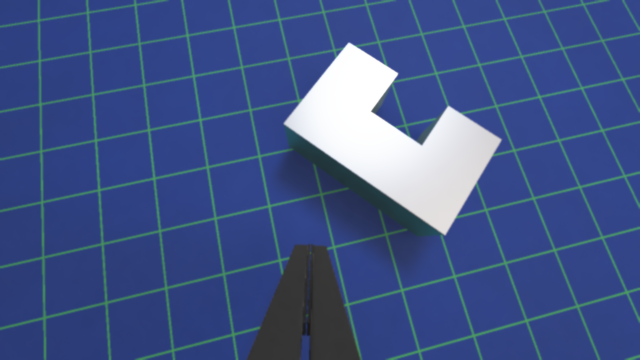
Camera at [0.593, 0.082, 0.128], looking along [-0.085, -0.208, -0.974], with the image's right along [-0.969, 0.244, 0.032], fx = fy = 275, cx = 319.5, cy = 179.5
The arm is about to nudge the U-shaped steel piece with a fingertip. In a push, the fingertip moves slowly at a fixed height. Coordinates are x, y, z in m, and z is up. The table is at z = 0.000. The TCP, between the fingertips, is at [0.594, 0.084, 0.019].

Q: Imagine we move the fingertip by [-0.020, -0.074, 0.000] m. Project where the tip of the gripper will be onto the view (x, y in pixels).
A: [315, 73]

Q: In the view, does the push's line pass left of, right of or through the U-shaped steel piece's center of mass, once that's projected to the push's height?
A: Left of it

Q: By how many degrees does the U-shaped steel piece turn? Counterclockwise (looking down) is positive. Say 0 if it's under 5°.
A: -33

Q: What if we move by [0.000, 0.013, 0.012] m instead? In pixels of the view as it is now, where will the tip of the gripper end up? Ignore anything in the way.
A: [319, 288]

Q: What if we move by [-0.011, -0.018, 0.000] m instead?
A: [327, 197]

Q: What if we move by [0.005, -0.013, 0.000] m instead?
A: [290, 218]
